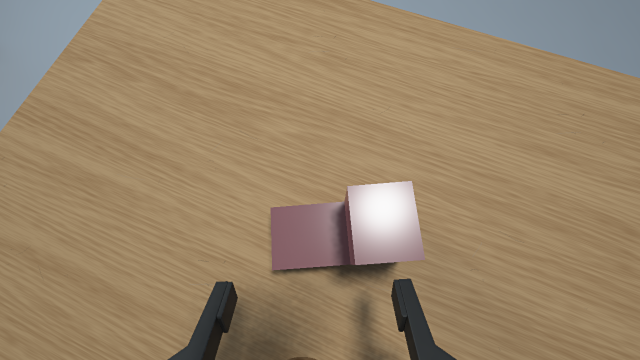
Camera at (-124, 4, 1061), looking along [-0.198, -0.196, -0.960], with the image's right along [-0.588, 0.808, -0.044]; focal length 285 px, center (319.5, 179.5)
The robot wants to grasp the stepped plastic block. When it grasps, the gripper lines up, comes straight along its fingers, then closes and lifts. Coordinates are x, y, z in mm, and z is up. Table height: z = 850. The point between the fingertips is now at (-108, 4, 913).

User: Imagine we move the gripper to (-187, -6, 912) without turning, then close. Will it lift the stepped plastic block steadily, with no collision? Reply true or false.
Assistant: false

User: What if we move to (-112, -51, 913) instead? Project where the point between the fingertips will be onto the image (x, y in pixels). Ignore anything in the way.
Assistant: (233, 216)

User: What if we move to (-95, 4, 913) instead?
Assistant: (297, 311)

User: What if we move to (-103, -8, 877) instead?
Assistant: (296, 277)

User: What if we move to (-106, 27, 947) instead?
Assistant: (357, 343)

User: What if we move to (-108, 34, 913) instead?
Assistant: (365, 329)

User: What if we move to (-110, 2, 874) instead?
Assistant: (317, 278)
